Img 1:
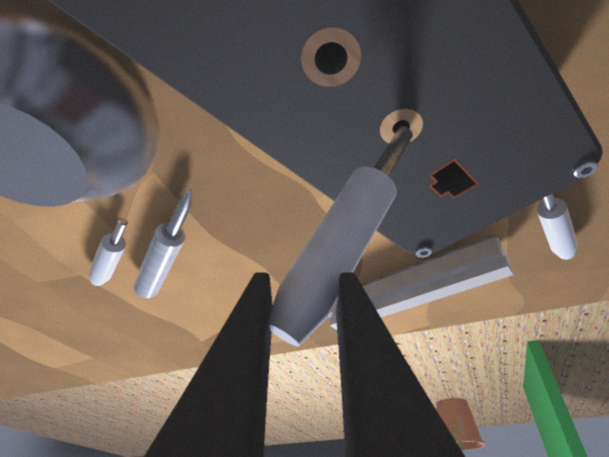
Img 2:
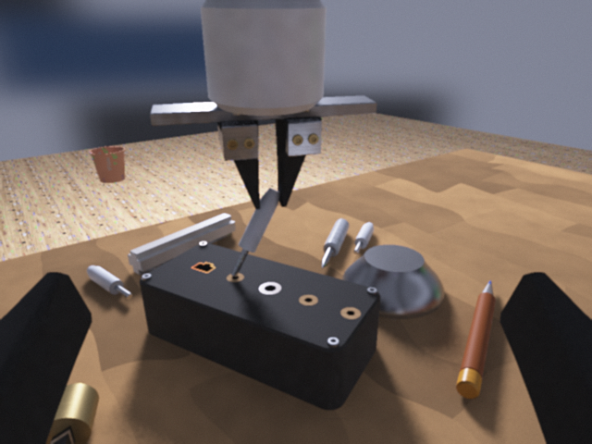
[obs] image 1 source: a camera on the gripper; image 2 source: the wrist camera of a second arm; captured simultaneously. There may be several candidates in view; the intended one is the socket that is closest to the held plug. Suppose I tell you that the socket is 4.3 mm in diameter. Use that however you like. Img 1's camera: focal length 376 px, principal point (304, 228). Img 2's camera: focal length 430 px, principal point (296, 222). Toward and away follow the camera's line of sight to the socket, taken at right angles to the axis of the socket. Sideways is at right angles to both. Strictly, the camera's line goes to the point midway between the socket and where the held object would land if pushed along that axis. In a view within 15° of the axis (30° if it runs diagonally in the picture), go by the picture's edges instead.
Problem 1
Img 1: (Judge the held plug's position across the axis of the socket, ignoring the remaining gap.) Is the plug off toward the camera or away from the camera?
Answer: away from the camera
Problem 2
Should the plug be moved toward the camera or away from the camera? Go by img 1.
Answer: toward the camera
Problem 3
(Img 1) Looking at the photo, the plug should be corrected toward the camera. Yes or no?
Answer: Yes
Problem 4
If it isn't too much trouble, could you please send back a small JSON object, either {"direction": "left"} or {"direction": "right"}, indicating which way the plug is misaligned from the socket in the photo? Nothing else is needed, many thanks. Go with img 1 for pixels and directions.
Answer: {"direction": "right"}
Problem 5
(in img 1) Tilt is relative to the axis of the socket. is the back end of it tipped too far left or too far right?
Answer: left
